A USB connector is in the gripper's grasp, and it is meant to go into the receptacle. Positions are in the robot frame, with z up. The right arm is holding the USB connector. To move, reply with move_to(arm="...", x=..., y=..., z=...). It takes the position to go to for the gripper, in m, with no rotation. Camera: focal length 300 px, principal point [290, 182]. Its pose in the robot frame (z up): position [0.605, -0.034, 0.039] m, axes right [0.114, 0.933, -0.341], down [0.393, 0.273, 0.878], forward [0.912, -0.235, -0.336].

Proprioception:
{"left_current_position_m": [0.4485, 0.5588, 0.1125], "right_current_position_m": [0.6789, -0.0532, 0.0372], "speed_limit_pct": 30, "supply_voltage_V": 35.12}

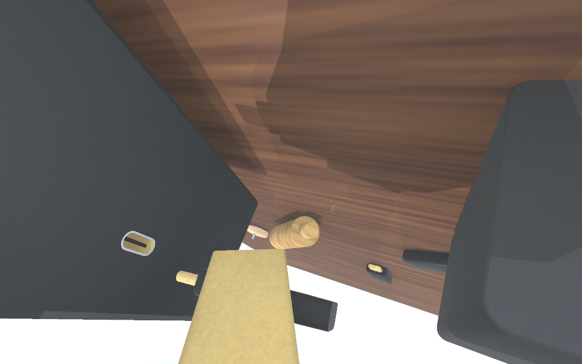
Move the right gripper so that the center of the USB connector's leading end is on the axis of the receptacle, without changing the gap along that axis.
move_to(arm="right", x=0.6620, y=-0.0547, z=0.0336)
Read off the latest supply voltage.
35.12 V
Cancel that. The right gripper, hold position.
move_to(arm="right", x=0.6789, y=-0.0532, z=0.0372)
